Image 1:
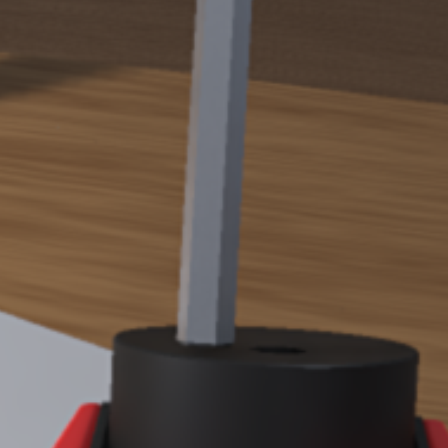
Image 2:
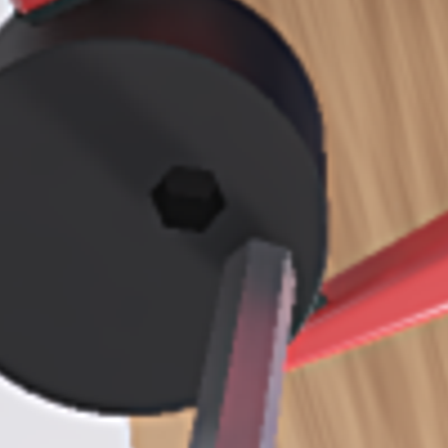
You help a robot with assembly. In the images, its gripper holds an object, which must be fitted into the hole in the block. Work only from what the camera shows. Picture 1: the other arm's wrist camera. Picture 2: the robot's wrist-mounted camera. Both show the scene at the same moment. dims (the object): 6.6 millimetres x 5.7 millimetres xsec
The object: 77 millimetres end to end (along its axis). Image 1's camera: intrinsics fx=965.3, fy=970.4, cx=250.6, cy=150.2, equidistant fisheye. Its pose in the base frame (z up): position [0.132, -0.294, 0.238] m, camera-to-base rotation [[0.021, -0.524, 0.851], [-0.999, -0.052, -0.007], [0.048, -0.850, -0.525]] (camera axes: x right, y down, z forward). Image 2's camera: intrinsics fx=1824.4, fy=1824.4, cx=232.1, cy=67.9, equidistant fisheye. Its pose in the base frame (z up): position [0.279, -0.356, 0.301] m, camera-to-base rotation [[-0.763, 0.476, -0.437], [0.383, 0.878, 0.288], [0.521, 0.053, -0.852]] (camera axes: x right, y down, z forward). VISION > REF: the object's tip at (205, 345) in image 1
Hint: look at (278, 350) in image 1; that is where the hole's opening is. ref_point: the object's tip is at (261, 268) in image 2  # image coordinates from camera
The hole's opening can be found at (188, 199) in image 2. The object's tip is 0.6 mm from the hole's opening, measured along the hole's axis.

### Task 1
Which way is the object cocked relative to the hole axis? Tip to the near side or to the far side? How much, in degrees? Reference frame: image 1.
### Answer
Near side, 3°
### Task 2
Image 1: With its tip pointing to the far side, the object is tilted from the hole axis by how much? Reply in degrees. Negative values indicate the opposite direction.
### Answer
-3
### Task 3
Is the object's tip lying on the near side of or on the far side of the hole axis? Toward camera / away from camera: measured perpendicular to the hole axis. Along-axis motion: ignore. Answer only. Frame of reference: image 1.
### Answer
Near side
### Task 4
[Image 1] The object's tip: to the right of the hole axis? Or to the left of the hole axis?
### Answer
Left
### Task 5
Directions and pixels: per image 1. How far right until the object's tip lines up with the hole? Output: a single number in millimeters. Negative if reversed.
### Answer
8.5
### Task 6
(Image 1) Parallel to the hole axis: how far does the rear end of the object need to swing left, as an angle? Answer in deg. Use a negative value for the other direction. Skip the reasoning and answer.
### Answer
0
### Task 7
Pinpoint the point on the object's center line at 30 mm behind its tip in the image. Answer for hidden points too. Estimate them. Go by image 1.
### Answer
(219, 84)
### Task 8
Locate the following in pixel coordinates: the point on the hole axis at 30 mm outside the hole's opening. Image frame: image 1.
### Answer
(291, 95)
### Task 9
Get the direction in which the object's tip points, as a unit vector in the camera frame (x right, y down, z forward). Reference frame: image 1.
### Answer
[-0.05, 0.99, -0.14]
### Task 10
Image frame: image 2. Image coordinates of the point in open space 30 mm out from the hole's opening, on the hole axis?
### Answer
(167, 354)
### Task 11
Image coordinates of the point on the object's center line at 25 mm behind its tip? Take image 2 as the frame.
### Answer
(238, 407)
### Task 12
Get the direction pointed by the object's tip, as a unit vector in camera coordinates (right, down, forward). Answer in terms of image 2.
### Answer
[0.08, -0.34, 0.94]
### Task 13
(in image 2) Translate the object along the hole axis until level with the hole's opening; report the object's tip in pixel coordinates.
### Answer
(261, 265)
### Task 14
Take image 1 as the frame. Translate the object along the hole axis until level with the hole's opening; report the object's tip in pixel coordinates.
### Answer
(204, 350)
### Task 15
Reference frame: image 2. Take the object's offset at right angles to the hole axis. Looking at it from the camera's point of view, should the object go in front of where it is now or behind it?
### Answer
front
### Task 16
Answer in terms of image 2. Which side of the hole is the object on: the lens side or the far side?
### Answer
the far side
